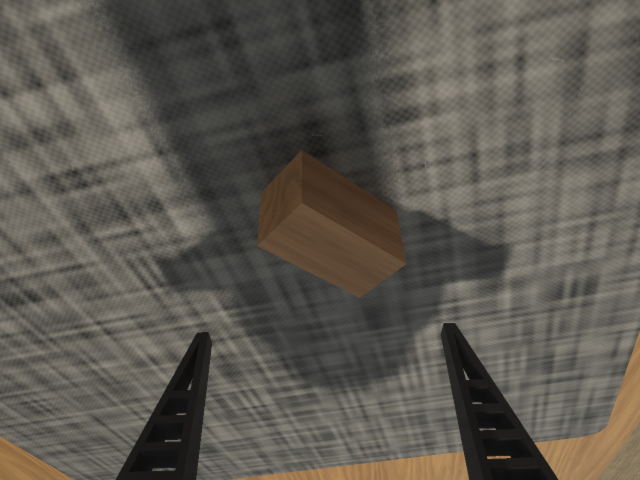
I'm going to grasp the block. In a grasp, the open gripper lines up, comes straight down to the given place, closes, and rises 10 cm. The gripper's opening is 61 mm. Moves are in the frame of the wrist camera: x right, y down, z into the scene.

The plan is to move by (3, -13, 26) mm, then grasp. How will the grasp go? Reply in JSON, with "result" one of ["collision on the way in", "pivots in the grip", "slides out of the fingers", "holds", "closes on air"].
{"result": "closes on air"}
